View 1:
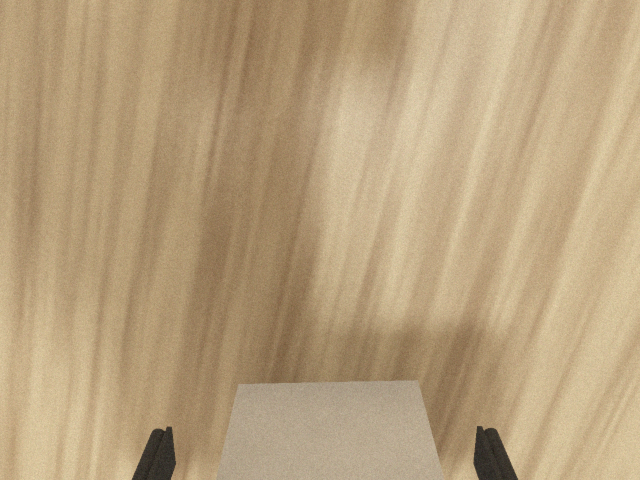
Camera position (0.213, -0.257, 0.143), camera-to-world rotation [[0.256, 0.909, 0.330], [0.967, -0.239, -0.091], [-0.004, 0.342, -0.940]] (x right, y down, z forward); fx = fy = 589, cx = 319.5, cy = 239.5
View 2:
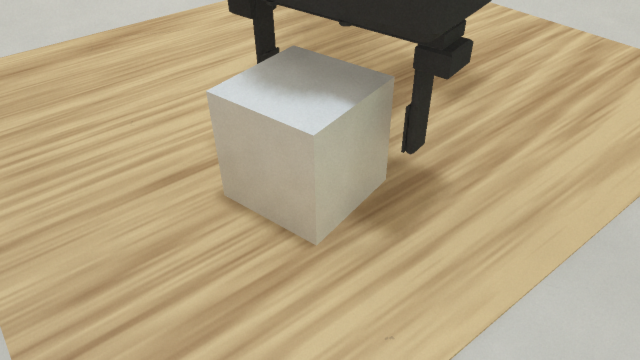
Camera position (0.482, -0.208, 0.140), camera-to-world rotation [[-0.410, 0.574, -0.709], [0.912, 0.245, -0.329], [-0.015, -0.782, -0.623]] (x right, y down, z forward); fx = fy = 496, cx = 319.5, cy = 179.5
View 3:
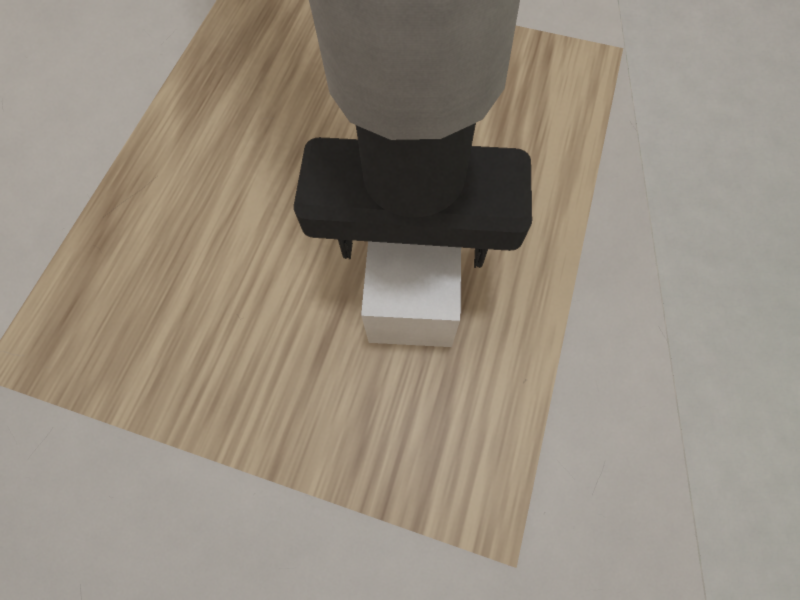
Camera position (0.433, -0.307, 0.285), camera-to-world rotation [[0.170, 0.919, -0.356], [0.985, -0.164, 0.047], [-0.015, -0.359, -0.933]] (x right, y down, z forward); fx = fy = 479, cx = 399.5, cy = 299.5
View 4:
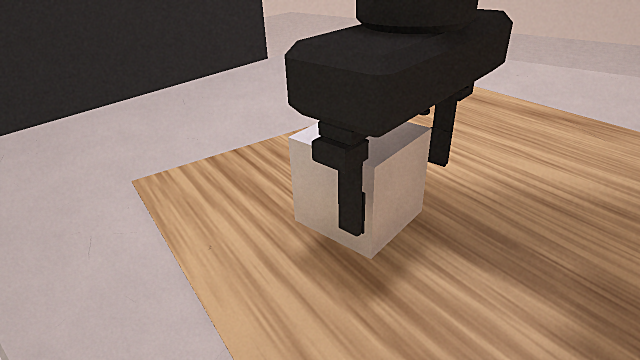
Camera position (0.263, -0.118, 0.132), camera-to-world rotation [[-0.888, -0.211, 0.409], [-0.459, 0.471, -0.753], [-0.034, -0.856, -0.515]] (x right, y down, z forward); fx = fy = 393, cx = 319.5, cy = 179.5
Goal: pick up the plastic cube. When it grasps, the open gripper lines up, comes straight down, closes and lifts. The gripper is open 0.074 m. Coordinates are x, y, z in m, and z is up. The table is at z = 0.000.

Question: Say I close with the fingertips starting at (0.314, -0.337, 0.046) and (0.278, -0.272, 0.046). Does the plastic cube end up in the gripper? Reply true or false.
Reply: false
